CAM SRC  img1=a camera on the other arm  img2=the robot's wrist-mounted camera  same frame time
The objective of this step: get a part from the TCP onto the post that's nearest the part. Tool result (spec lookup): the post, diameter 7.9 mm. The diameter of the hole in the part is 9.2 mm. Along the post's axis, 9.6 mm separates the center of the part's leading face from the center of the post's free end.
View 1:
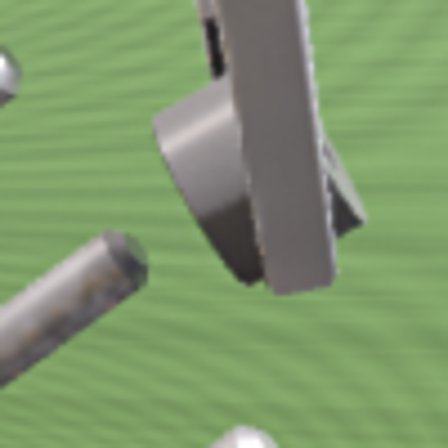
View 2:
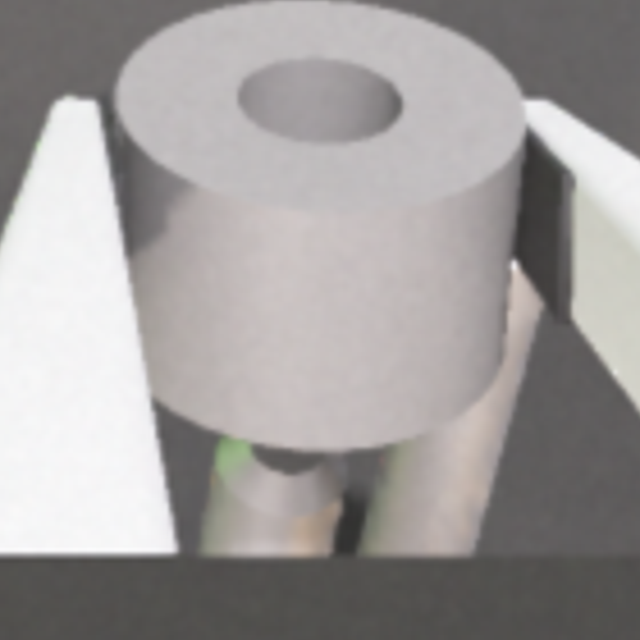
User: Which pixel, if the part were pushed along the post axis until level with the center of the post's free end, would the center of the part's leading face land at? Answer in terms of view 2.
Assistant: [282, 444]

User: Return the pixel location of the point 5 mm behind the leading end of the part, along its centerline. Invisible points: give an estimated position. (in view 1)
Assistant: [237, 180]

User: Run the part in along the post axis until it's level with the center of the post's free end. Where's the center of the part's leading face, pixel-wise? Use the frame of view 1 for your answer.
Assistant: [136, 248]

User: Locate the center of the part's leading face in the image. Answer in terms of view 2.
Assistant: [306, 331]

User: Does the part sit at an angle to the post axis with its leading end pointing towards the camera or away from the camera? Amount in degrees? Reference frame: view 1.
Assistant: Towards, 10 degrees

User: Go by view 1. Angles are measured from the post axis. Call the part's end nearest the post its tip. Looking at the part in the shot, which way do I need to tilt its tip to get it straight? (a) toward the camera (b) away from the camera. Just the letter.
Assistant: b

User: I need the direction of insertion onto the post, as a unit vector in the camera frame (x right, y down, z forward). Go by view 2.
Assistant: [-0.09, 0.80, 0.59]

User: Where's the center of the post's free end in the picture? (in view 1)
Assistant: [136, 249]

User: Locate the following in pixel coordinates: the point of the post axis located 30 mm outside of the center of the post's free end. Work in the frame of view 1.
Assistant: [339, 101]

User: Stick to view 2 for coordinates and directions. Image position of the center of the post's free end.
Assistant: [286, 445]

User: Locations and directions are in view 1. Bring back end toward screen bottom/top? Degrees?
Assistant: Toward screen top, 7°

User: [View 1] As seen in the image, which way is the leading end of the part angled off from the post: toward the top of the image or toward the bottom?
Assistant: top

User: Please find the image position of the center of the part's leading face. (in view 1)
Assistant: [200, 201]

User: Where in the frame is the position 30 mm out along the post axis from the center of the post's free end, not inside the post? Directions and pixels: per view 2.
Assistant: [368, 65]
